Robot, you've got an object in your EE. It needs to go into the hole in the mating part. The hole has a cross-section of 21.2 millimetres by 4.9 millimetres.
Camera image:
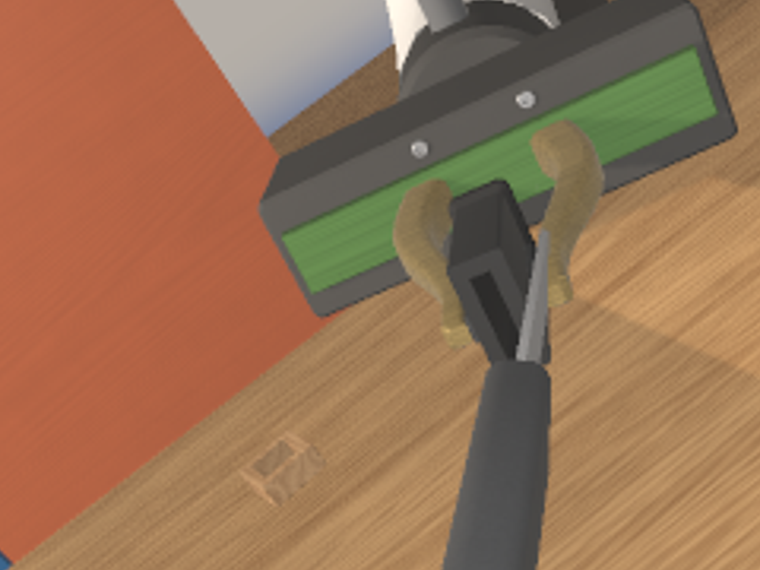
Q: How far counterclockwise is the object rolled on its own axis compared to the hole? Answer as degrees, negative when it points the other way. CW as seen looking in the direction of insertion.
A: -23
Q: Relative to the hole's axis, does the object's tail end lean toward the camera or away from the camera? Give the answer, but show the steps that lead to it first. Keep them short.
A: Tip at (546, 256)
50 mm back along its center line: (525, 382)
If it were straight, that would be at (552, 367)
The difference has a component of 15.5 px away from the camera
At about 5.51 px/mm, that's 15.5 / 5.51 = 2.8 mm
Its tail end leans asin(2.8 / 50) = 3° that way, so its tip points toward the camera
=> away
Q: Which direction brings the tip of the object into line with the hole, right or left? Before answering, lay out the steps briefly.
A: Tip at (546, 256), hole at (499, 317)
Gap along the axis ≈ 13.9 mm
Pushed straight in, it lands at (545, 232)
Its miss has a component of 46.3 px right
Scale that way ≈ 4.75 px/mm
Offset = 46.3 / 4.75 = 9.7 mm
=> left
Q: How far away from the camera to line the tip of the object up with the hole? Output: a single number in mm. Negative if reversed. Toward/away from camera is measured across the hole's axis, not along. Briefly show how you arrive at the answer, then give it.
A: Tip at (546, 256), hole at (499, 317)
Gap along the axis ≈ 13.9 mm
Pushed straight in, it lands at (545, 232)
Its miss has a component of 84.1 px toward the camera
Scale that way ≈ 4.48 px/mm
Offset = 84.1 / 4.48 = 18.8 mm
=> 18.8
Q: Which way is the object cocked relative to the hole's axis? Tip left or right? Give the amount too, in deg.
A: right, 5 deg
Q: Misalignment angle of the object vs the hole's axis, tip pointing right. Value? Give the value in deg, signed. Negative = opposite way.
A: 5
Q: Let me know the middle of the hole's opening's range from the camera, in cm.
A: 27.0 cm
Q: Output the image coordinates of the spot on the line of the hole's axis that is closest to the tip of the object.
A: (498, 344)
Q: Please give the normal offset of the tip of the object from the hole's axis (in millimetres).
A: 21.1 mm
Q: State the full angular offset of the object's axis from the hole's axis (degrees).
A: 6 deg
